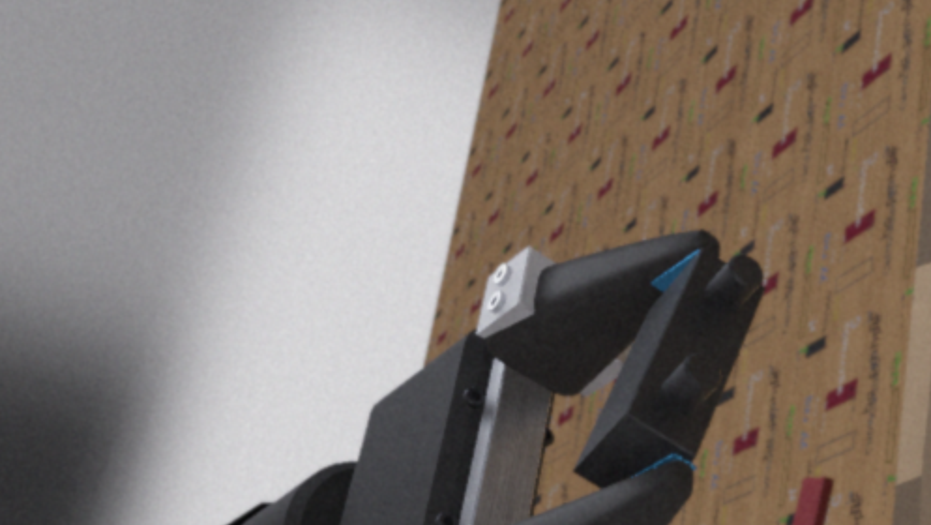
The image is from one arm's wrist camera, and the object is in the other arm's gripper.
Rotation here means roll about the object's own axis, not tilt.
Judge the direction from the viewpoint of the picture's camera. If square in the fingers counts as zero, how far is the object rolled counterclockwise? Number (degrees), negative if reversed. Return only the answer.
-14

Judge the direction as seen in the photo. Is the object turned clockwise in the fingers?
yes

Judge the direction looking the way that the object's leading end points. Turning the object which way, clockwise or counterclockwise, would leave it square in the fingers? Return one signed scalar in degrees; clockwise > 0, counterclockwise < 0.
14
